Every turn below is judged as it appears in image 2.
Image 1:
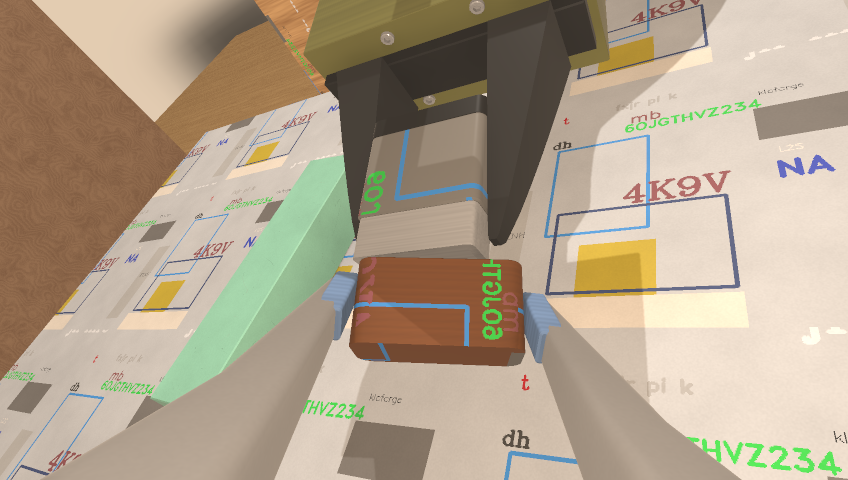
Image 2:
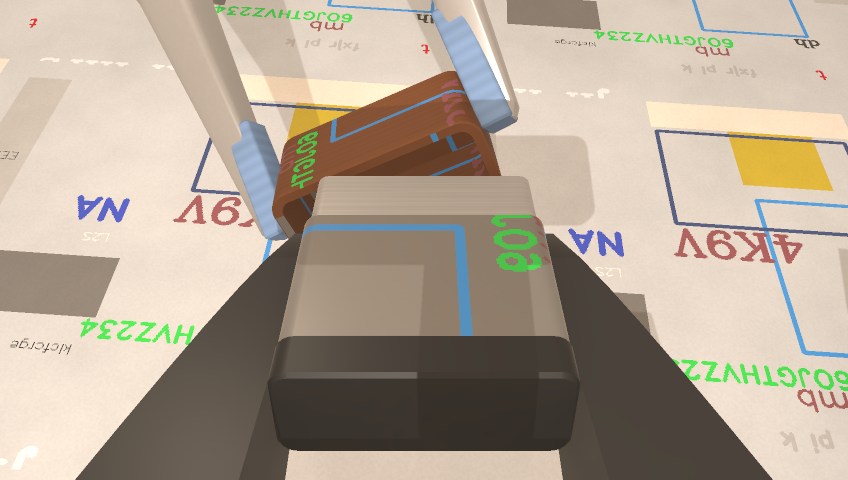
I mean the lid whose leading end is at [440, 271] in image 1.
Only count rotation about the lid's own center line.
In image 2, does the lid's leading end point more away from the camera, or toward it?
toward
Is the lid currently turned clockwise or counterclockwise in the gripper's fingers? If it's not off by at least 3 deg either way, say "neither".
clockwise
